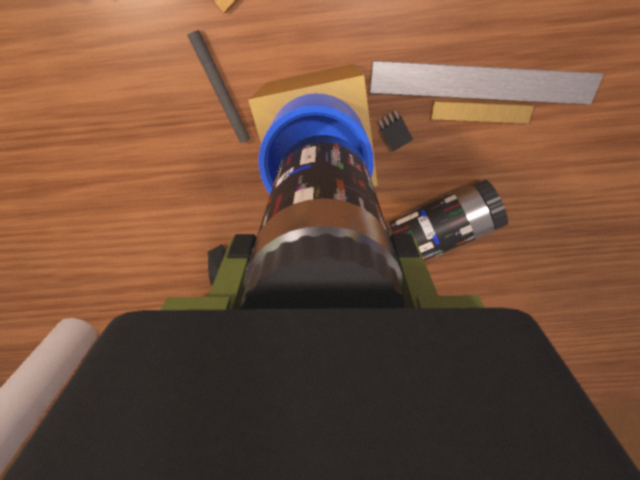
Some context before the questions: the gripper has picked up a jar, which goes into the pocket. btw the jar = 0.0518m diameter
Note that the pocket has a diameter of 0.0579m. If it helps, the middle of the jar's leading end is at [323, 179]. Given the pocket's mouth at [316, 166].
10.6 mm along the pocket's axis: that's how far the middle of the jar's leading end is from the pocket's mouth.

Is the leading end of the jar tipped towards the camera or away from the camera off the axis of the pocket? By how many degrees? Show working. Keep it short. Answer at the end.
Leading end at [323, 179]
50 mm back along its center line: [323, 220]
If it were straight, that would be at [323, 220]
The difference has a component of 0.0 px away from the camera
At about 1.96 px/mm, that's 0.0 / 1.96 = 0.0 mm
Its rear end leans asin(0.0 / 50) = 0° that way
So: 0°
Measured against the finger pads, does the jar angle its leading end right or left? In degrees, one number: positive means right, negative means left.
0
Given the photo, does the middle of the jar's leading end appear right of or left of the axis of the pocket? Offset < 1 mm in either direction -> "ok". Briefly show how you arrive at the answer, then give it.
Leading end at [323, 179], pocket at [316, 166]
Gap along the axis ≈ 10.6 mm
Pushed straight in, it lands at [323, 173]
Its miss has a component of 6.9 px right
Scale that way ≈ 1.68 px/mm
Offset = 6.9 / 1.68 = 4.1 mm
So: right
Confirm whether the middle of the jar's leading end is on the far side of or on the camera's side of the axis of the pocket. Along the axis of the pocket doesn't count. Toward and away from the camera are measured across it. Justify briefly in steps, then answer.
Leading end at [323, 179], pocket at [316, 166]
Gap along the axis ≈ 10.6 mm
Pushed straight in, it lands at [323, 173]
Its miss has a component of 6.3 px away from the camera
Scale that way ≈ 1.61 px/mm
Offset = 6.3 / 1.61 = 3.9 mm
So: far side
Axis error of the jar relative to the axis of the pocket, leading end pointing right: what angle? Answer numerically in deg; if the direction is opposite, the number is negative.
0
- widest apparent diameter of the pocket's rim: 97 px
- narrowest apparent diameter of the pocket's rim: 94 px
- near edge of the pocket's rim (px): [317, 116]
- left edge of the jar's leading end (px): [281, 178]
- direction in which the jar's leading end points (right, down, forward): [-0.01, -0.52, 0.85]
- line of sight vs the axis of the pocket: 19°
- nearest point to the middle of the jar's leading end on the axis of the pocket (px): [316, 172]
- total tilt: 0°
